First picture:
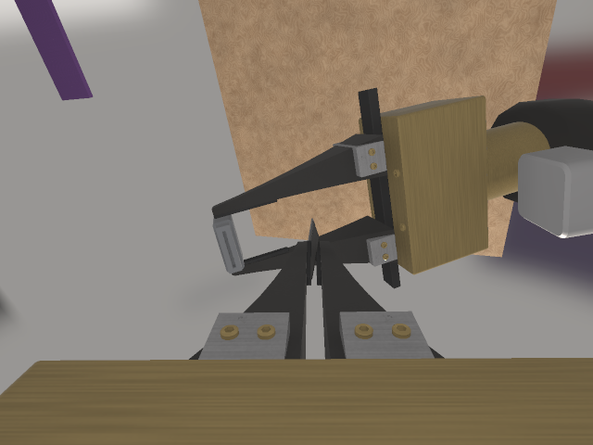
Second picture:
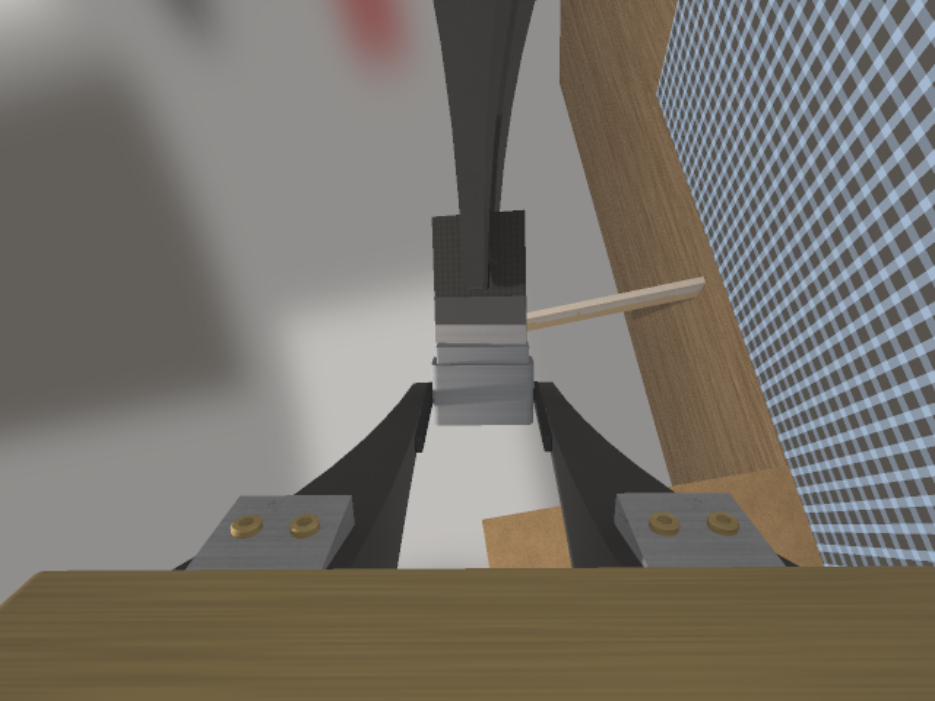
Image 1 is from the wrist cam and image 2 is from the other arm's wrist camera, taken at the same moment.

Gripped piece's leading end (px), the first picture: x=309, y=236
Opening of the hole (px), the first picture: x=229, y=250
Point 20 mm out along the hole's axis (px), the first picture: x=230, y=264
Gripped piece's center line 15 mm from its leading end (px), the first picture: x=312, y=248
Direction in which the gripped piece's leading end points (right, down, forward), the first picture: [-0.09, -0.33, 0.94]
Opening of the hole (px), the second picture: x=482, y=344
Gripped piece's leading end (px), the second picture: x=480, y=343
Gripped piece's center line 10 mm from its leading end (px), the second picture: x=478, y=296
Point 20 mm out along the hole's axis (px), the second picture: x=482, y=277
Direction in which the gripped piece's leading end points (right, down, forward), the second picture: [0.02, 0.99, 0.12]
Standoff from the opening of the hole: 11.5 mm
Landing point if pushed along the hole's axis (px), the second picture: x=480, y=393
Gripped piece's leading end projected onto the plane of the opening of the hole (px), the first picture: x=304, y=230
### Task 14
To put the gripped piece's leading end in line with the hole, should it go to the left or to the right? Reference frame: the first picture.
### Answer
Left
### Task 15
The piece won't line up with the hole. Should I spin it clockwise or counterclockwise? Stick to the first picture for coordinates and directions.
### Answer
Spin it 20.1° counterclockwise.
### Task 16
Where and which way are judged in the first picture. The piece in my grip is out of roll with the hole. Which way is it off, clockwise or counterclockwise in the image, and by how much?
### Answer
Clockwise, by 20.1°.
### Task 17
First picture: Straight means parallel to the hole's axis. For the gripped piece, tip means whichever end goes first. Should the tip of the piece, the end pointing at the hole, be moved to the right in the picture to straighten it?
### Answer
No
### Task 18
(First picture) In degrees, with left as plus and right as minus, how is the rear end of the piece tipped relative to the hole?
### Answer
+8.7°
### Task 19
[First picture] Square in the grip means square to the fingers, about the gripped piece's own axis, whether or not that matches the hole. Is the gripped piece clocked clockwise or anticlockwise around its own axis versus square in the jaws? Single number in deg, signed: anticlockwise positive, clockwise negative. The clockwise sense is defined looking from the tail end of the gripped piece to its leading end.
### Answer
-10.1
